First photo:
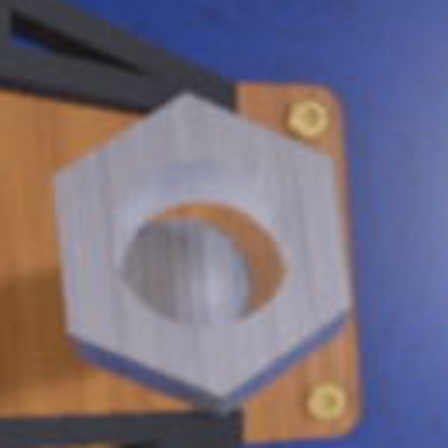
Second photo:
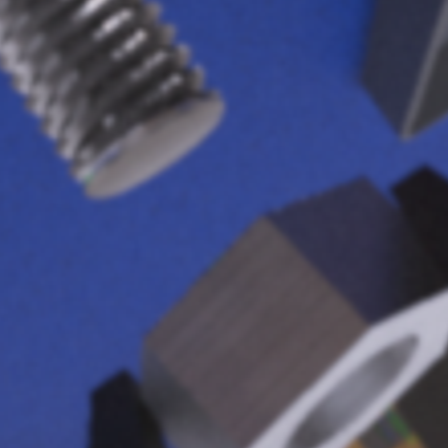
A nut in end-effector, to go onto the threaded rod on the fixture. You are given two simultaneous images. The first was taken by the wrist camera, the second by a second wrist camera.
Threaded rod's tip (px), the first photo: [181, 286]
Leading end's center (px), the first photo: [204, 277]
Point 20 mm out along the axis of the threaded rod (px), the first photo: [211, 273]
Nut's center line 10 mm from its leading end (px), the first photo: [204, 252]
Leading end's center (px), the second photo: [248, 290]
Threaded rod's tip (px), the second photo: [157, 152]
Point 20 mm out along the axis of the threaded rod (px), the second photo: [277, 332]
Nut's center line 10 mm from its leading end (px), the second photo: [322, 370]
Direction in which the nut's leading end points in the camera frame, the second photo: [-0.61, -0.68, 0.41]
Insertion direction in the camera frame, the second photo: [-0.52, -0.82, 0.24]
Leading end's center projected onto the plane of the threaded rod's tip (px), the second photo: [156, 153]
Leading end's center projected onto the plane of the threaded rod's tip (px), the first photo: [182, 286]
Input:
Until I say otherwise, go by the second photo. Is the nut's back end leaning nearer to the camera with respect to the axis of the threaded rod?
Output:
Yes
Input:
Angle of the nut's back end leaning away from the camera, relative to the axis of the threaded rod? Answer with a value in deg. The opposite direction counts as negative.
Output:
-9.7
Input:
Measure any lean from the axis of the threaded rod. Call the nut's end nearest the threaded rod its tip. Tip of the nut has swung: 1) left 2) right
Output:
1
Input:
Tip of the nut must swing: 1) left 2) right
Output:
2
